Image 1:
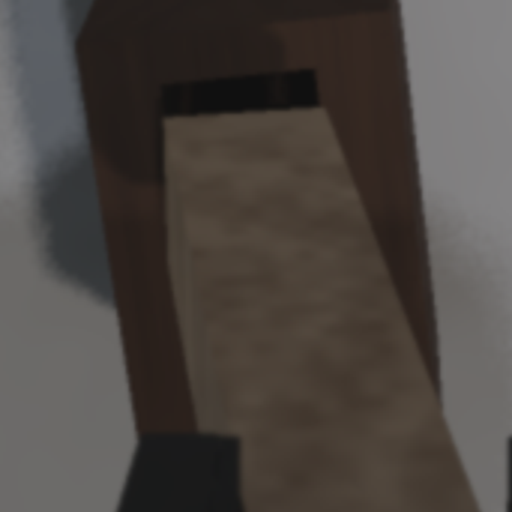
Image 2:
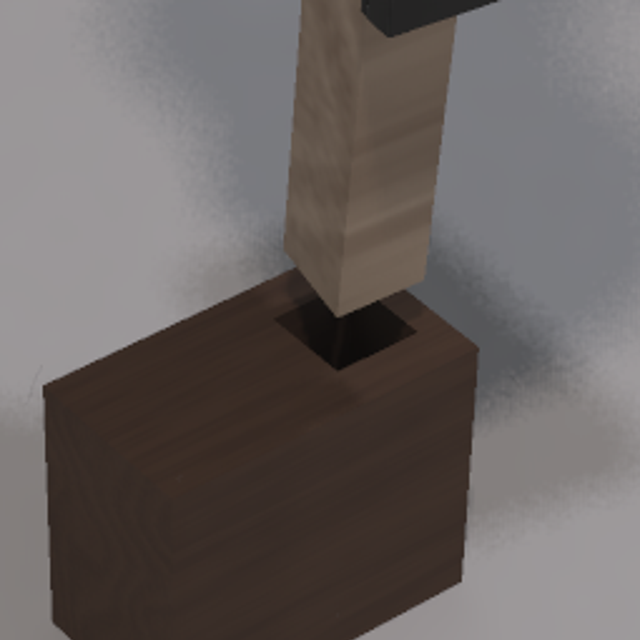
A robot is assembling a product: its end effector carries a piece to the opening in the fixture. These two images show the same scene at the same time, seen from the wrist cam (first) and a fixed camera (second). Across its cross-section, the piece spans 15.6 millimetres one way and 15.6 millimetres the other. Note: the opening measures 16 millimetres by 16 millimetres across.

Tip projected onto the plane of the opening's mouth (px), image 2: (350, 325)
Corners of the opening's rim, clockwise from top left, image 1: (159, 84), (315, 67), (333, 213), (181, 228)
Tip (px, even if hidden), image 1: (244, 181)
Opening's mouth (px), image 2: (345, 325)

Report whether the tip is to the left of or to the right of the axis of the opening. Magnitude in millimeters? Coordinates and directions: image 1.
0.2 mm right

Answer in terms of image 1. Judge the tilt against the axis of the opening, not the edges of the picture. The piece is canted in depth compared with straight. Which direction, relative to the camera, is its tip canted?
Toward the camera

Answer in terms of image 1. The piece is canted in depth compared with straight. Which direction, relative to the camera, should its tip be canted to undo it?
Away from the camera

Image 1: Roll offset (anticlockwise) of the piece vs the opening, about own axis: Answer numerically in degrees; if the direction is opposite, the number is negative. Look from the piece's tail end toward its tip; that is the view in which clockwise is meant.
-6.4

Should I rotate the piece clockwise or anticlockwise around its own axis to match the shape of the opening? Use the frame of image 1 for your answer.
Anticlockwise
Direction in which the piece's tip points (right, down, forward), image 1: [-0.17, -0.34, 0.92]
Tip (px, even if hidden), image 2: (353, 269)
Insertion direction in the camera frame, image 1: [0.00, -0.28, 0.96]
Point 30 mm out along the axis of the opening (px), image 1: (228, 267)
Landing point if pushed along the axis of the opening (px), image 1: (250, 142)
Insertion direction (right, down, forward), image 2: [-0.05, 0.70, 0.71]

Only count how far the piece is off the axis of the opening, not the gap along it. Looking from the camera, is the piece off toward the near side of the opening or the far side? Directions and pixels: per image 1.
Near side
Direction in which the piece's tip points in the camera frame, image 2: [-0.08, 0.55, 0.83]
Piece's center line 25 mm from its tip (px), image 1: (278, 303)
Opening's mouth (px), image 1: (247, 149)
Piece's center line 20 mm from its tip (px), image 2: (362, 179)

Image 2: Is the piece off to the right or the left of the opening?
It's off to the right.
